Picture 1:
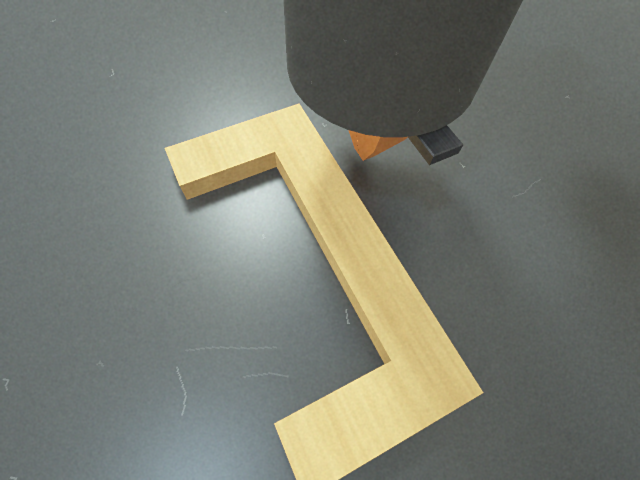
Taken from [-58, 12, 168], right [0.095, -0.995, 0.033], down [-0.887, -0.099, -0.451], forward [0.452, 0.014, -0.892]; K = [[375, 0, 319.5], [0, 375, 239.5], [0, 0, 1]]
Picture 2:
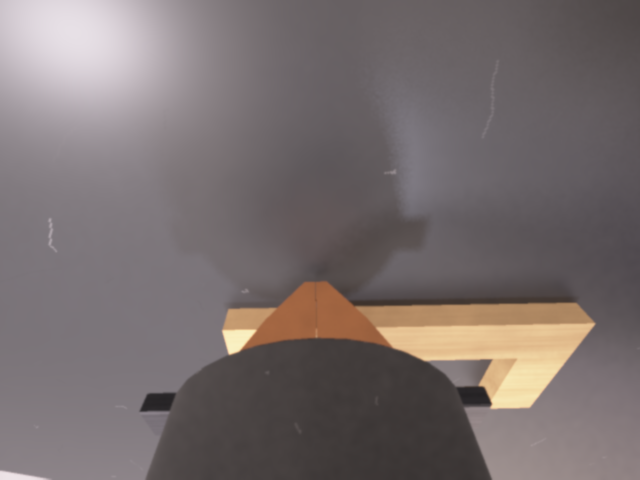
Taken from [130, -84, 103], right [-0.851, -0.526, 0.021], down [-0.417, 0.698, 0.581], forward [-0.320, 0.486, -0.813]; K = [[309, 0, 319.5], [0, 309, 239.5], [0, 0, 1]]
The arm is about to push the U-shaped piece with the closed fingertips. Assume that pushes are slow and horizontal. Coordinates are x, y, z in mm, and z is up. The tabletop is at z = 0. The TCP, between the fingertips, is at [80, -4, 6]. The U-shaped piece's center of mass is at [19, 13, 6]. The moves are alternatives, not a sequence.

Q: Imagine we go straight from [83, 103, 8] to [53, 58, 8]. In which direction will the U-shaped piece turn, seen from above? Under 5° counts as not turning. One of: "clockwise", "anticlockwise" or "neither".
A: neither

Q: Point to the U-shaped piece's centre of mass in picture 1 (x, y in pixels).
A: [322, 249]

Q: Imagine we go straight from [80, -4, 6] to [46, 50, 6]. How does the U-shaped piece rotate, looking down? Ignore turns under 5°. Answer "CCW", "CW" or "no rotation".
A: CCW

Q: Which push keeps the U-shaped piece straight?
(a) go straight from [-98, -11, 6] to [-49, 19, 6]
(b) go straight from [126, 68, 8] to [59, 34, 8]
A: (b)

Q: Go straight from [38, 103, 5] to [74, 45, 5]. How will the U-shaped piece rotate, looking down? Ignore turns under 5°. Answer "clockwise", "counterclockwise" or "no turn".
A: clockwise

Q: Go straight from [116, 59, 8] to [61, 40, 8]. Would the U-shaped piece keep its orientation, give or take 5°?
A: Yes

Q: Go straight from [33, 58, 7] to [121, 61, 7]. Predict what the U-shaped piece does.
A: It slides, and turns clockwise by about 20° (seen from above).

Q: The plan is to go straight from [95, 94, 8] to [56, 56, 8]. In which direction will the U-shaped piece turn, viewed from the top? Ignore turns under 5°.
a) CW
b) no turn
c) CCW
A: b

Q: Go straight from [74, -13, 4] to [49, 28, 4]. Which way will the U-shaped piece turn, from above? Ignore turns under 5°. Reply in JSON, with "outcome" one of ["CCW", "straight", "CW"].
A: {"outcome": "CCW"}

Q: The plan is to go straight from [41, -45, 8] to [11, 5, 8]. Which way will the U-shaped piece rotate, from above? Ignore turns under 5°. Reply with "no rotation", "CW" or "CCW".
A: CW

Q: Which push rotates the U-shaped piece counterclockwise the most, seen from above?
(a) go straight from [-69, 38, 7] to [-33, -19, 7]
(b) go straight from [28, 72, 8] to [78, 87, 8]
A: (a)

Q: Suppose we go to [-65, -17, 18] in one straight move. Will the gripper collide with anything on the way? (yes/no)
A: yes
